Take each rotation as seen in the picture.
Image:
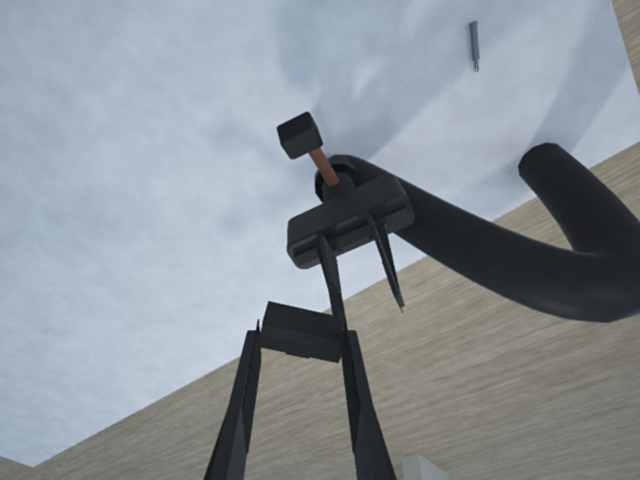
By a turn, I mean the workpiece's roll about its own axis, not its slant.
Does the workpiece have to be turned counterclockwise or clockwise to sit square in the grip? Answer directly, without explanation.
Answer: counterclockwise
